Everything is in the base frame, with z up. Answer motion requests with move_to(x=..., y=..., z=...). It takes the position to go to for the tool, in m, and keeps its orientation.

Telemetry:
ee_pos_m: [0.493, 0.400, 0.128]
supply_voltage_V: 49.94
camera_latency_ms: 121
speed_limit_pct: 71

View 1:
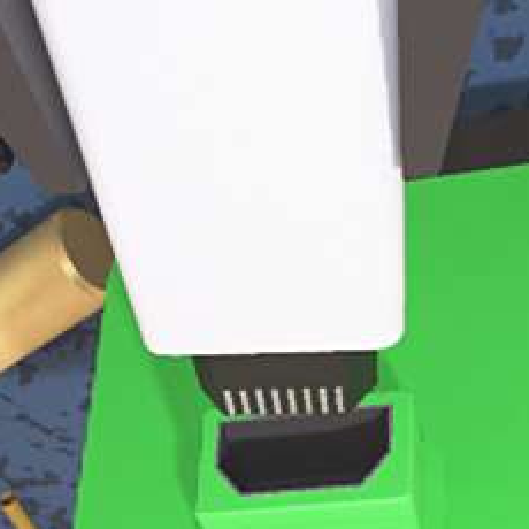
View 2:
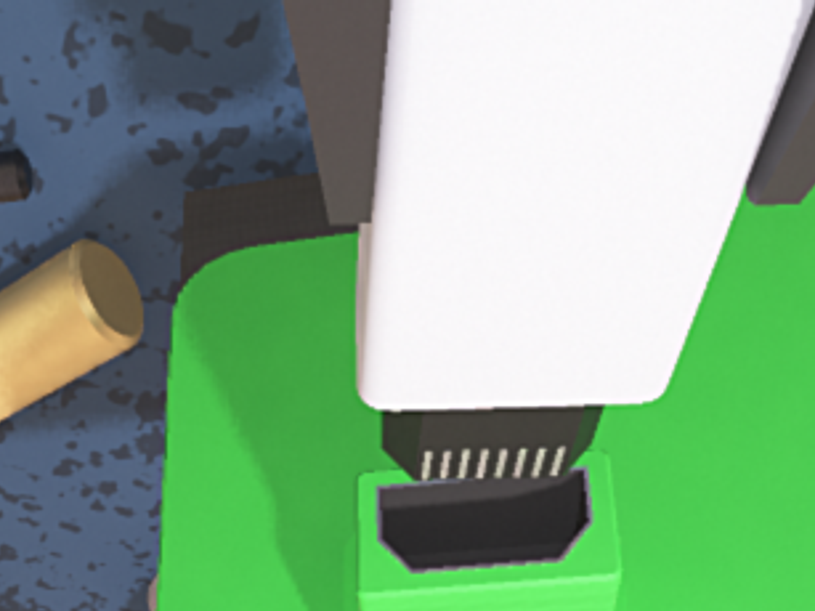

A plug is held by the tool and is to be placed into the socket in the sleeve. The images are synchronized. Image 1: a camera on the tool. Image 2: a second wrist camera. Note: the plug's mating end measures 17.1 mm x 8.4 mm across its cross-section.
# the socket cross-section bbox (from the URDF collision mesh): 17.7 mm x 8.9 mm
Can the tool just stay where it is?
move_to(x=0.493, y=0.400, z=0.128)
